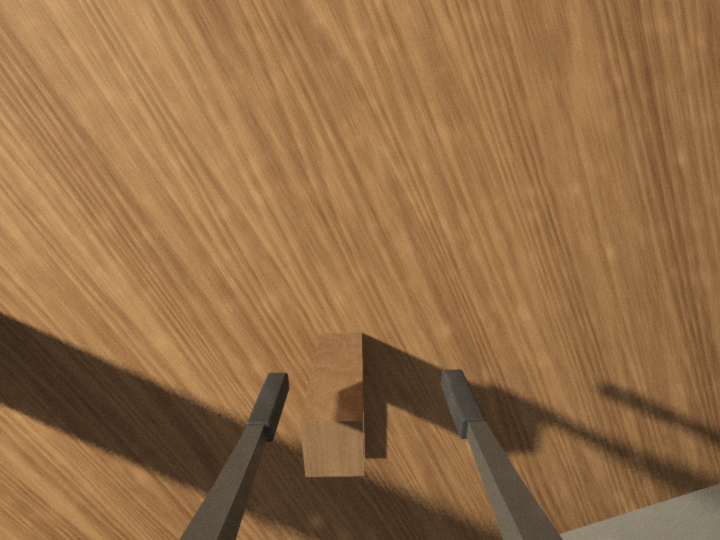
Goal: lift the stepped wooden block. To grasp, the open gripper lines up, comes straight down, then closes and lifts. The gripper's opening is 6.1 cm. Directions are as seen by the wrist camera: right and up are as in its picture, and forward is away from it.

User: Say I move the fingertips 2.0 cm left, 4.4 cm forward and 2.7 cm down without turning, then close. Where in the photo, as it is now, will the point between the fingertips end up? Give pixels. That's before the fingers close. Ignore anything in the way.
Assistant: (325, 402)

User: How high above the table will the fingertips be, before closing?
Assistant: 3.7 cm

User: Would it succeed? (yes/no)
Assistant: yes

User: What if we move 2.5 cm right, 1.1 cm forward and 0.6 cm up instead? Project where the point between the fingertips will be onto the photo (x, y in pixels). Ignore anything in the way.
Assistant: (421, 357)

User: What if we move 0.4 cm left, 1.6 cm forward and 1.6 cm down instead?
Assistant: (356, 402)
